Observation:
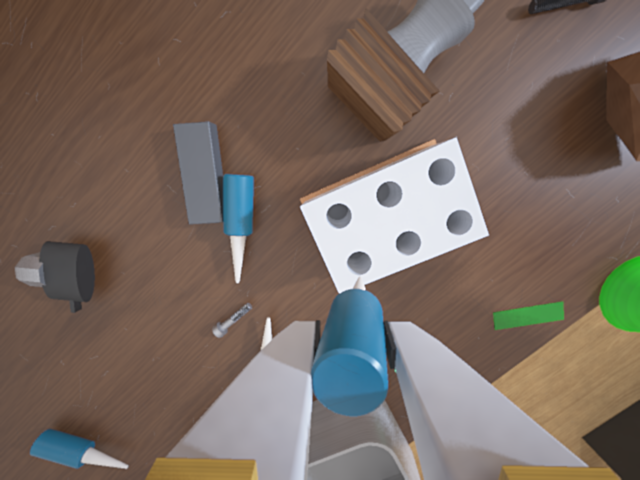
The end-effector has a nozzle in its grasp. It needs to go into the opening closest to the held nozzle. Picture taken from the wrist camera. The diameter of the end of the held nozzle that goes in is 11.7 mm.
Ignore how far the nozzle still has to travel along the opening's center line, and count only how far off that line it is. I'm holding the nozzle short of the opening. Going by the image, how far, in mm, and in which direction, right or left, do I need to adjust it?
2 mm, right
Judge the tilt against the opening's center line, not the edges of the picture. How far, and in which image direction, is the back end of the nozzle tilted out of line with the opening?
8° to the left
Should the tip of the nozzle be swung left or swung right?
It should be swung left.
